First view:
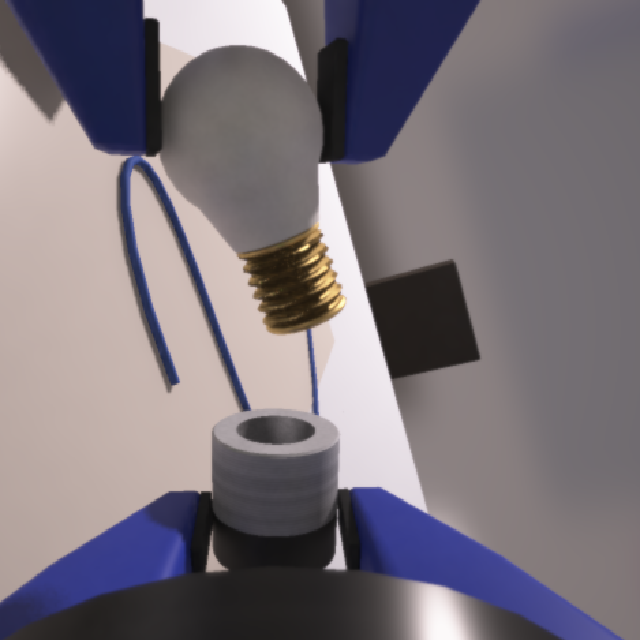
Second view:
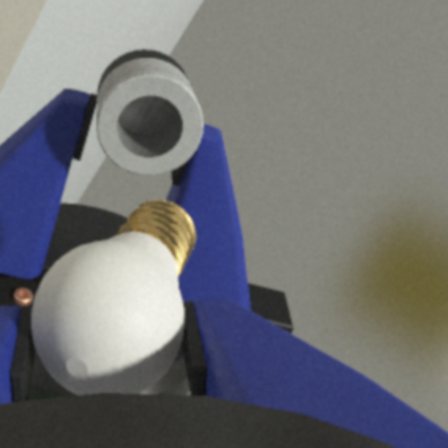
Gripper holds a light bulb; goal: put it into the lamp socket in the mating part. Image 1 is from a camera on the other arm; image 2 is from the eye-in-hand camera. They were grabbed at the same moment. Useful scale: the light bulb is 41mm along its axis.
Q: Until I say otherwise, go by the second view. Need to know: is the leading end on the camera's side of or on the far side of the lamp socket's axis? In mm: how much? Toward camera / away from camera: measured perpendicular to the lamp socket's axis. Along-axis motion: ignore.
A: Far side, 12.7 mm

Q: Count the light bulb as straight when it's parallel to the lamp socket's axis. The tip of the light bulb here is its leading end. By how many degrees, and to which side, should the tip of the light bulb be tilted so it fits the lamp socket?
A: 22° to the left

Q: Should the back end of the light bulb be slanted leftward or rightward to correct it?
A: It should be slanted rightward.
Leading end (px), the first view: [306, 316]
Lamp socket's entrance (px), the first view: [275, 429]
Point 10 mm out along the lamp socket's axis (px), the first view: [276, 378]
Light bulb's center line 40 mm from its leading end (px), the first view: [212, 61]
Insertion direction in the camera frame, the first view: [-0.01, 0.98, 0.19]
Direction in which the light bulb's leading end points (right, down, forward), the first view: [0.35, 0.89, 0.29]
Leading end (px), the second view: [163, 229]
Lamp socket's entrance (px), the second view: [150, 127]
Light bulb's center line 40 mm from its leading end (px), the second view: [80, 362]
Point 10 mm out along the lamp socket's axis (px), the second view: [153, 143]
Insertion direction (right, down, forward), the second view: [-0.04, -0.32, 0.95]
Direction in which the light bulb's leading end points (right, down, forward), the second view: [0.34, -0.32, 0.88]
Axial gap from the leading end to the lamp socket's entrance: 23.7 mm
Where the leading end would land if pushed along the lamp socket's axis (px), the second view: [154, 178]
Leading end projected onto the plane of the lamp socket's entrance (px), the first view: [303, 455]

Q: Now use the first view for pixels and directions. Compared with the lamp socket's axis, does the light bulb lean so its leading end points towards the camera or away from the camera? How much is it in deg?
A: Away, 8°

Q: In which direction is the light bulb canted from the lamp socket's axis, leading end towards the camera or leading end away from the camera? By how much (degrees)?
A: Away, 8°
